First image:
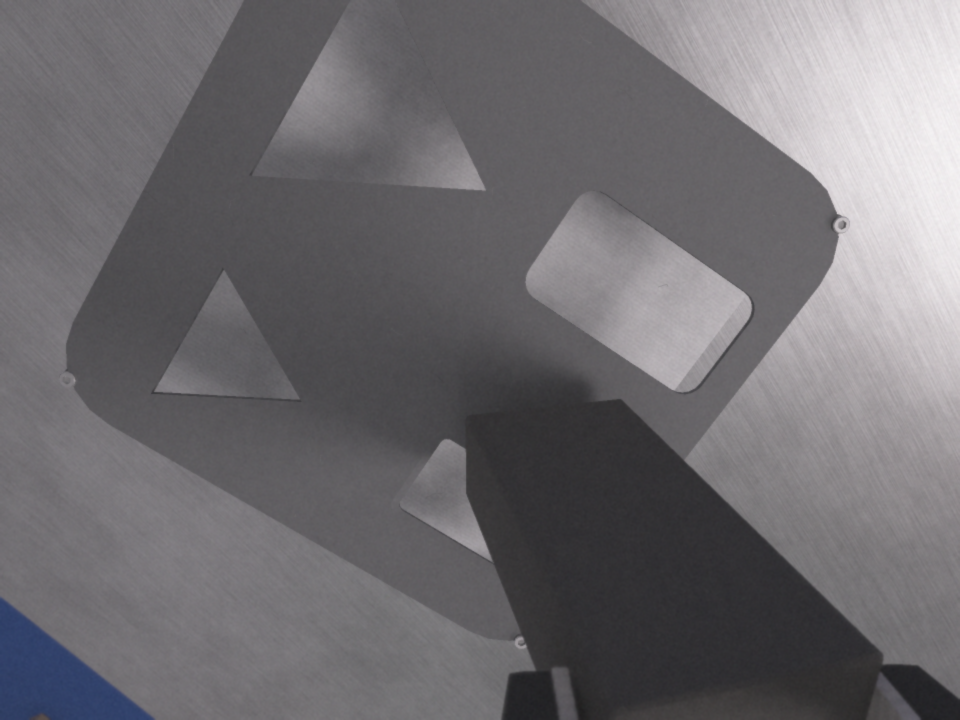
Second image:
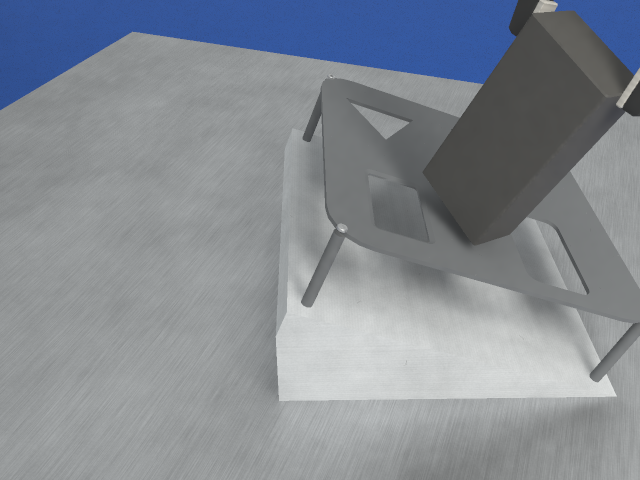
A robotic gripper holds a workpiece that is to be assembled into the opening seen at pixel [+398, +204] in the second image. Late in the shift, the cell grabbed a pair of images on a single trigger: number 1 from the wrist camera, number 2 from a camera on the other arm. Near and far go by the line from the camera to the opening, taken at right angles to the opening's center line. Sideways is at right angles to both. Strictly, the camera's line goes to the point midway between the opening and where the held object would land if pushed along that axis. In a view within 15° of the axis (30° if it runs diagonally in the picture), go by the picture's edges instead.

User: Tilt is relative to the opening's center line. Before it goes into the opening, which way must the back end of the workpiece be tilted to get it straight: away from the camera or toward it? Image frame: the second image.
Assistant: The back end must be tilted 14° away from the camera.

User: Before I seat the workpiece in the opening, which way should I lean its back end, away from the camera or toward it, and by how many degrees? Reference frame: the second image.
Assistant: Away from the camera, by 14 degrees.

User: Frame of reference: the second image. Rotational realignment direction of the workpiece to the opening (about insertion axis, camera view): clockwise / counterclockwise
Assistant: clockwise

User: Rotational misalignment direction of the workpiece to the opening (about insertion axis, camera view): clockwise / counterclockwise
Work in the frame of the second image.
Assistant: counterclockwise

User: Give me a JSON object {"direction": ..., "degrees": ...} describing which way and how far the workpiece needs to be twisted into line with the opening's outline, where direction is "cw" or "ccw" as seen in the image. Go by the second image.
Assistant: {"direction": "cw", "degrees": 35}

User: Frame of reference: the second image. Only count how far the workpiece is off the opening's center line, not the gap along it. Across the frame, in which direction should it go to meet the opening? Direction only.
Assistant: left

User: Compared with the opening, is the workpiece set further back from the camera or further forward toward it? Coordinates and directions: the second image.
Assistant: Further back

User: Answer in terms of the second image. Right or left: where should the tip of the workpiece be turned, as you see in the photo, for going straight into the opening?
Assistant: right
